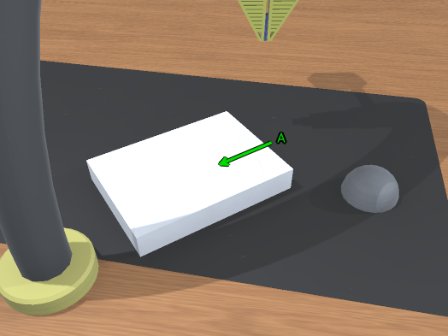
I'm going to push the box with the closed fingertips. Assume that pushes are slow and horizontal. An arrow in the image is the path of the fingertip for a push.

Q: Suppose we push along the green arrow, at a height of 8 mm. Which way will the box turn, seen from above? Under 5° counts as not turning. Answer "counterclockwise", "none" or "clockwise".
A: none
